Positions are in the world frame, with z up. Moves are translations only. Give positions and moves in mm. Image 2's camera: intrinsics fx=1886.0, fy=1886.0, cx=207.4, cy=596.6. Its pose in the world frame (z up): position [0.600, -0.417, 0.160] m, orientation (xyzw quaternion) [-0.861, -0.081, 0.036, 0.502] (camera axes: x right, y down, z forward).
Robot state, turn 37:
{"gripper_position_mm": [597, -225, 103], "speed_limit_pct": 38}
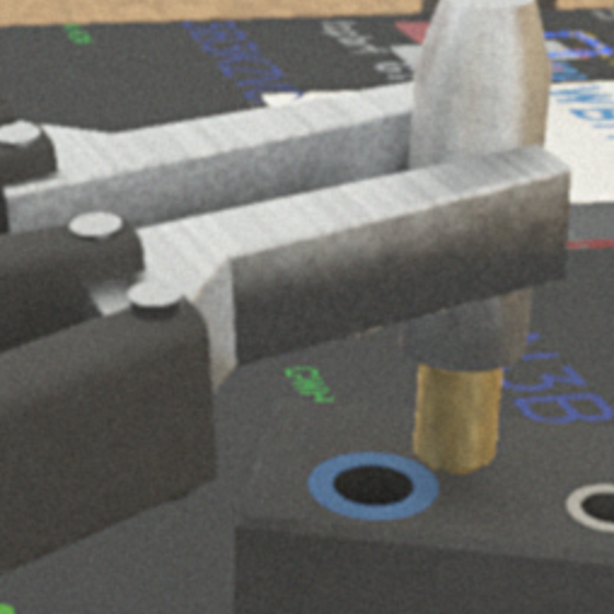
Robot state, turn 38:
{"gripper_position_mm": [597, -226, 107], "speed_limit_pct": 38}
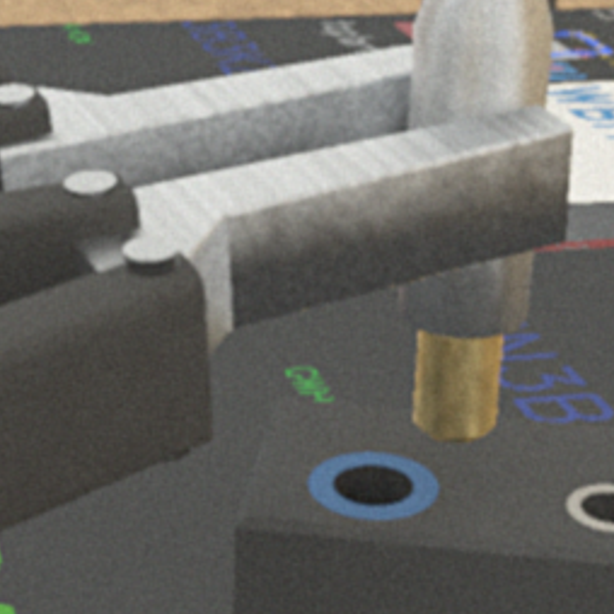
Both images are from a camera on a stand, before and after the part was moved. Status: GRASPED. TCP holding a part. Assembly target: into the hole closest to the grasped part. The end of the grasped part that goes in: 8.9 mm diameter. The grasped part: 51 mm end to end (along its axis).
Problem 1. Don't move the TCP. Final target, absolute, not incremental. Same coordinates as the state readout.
[597, -226, 107]
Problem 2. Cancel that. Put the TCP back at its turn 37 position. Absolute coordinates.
[597, -225, 103]
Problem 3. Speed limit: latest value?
38%
